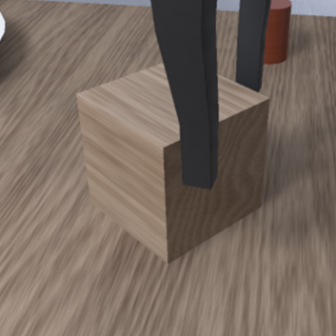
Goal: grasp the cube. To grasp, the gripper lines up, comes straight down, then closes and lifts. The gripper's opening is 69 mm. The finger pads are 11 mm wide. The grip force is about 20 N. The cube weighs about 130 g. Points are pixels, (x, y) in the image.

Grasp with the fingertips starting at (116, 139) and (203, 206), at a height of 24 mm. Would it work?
Yes.
